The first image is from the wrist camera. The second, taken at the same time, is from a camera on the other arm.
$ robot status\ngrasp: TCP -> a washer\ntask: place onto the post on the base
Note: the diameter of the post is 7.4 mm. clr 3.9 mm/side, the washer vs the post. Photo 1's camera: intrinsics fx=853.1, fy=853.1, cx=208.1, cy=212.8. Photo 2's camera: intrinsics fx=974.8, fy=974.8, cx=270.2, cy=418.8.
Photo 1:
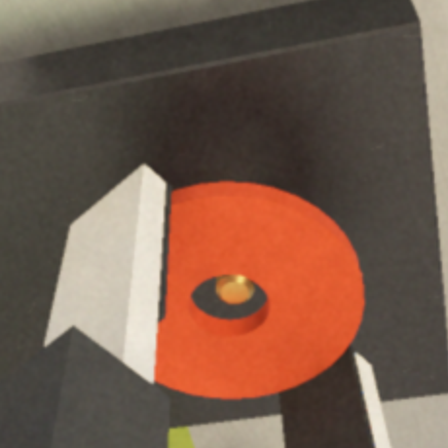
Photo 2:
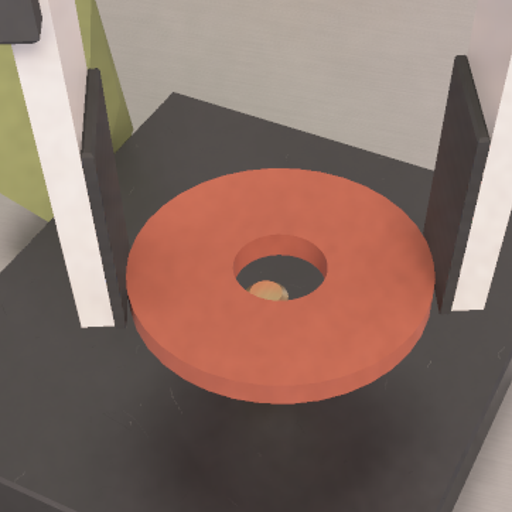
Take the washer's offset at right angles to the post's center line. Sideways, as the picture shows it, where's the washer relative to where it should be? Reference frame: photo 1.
Too far left

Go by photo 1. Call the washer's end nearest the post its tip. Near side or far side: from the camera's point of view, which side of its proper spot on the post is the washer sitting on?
Near side

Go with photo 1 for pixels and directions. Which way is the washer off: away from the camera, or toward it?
toward

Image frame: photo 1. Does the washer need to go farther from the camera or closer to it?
Farther from the camera, by 2 mm.
